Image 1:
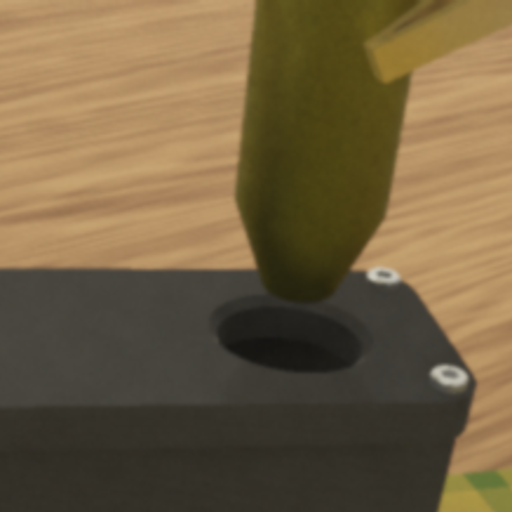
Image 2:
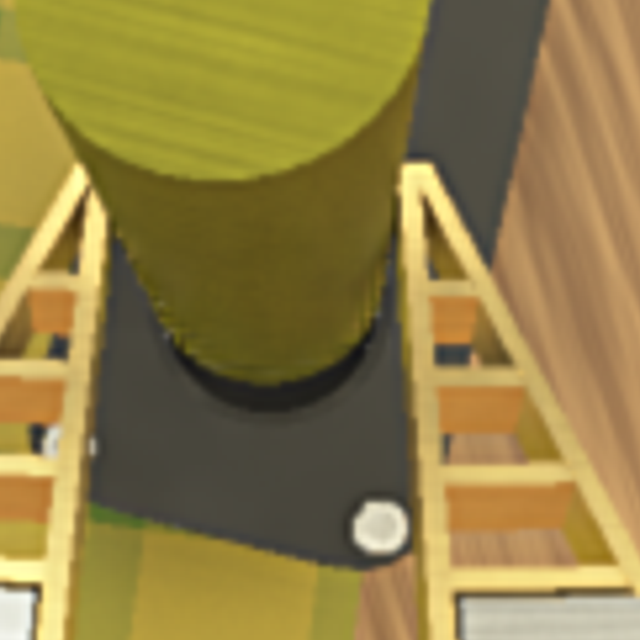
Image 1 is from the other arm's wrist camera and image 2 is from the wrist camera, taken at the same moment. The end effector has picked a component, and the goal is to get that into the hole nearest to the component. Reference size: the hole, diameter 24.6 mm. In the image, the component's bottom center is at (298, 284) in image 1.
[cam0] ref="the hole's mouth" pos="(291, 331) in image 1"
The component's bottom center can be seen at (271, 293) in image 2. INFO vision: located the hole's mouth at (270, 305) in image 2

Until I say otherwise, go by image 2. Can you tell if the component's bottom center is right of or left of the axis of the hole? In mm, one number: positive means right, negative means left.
0.0
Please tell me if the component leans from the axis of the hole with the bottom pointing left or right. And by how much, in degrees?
3° right
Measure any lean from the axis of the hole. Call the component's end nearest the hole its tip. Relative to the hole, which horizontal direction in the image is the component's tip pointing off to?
Right
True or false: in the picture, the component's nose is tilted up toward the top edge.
False
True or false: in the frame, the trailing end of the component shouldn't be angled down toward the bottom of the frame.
False
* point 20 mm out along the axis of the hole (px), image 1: (308, 218)
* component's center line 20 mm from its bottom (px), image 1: (315, 168)
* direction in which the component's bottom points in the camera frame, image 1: [-0.07, 0.76, 0.64]
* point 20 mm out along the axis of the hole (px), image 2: (273, 276)
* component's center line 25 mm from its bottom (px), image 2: (262, 241)
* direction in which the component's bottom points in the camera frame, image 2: [0.02, 0.38, 0.93]
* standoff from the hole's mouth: 8.6 mm
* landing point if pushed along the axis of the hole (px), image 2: (270, 305)
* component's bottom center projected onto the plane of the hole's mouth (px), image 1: (291, 331)
